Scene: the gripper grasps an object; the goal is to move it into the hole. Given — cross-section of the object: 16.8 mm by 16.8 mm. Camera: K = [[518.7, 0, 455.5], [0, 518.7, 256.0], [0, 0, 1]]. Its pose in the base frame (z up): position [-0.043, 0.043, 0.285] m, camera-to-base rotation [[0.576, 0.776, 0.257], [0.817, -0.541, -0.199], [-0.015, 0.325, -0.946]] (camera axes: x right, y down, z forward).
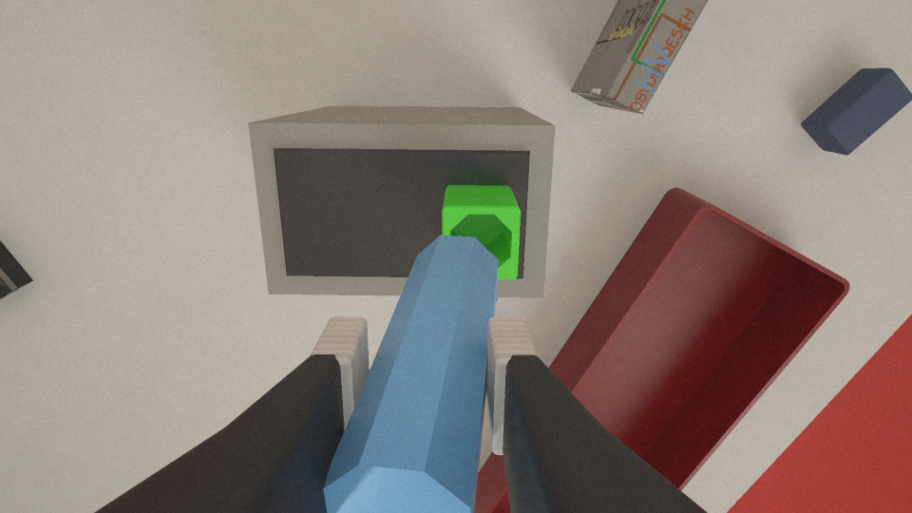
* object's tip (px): (457, 272)
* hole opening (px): (480, 244)
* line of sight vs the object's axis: 30.0°
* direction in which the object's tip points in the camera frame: [0.12, -0.46, 0.88]
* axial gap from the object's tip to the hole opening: 39.9 mm
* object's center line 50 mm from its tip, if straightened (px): (452, 423)
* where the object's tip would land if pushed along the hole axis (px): (459, 222)
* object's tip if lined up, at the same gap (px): (486, 301)

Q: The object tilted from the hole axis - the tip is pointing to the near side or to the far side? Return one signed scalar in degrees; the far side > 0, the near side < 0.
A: -8.2

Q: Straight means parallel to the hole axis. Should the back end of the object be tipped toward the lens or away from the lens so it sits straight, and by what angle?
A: Toward the lens, 8.2°

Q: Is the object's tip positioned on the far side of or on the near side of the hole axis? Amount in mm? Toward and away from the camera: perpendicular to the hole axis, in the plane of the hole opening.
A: near side, 6.7 mm

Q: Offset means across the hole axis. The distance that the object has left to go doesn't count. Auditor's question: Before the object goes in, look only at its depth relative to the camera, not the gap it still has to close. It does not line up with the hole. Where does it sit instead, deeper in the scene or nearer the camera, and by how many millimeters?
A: Nearer the camera, 6.7 mm

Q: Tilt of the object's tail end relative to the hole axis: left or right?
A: left

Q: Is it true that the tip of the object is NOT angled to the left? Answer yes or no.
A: yes

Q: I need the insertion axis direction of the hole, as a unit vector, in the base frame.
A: [0.00, 0.00, -1.00]

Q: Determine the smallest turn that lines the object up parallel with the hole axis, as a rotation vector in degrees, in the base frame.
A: [-10, -3, 0]

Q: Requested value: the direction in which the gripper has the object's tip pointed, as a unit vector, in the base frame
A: [-0.06, 0.17, -0.98]

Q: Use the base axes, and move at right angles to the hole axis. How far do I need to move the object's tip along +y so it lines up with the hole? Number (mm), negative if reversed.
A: +1.3
